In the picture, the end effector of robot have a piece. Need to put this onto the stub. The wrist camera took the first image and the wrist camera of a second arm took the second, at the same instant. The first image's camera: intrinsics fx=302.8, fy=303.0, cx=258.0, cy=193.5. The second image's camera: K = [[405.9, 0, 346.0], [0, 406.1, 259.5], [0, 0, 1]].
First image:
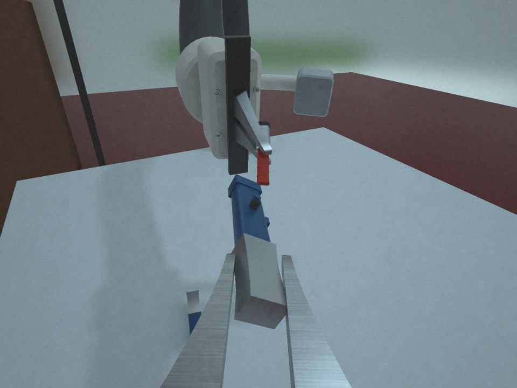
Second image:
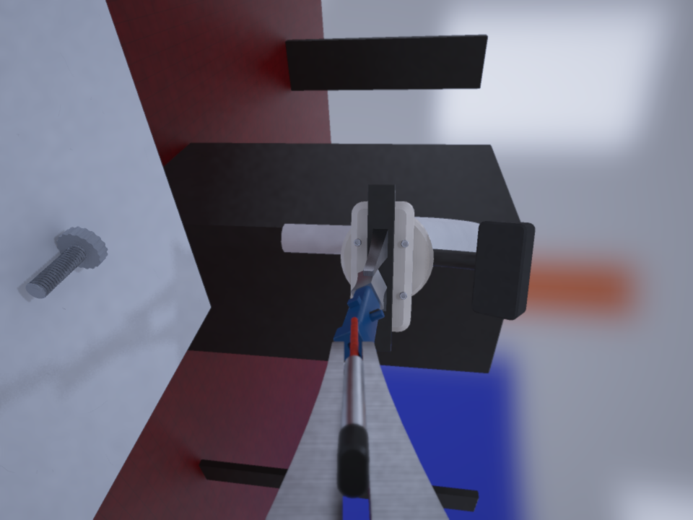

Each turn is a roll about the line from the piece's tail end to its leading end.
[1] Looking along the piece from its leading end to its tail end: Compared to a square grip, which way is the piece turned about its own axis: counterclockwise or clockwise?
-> counterclockwise
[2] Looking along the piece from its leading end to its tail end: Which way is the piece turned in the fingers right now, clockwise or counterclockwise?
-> counterclockwise
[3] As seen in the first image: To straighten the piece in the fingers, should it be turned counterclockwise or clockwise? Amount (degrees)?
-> counterclockwise, 26 degrees
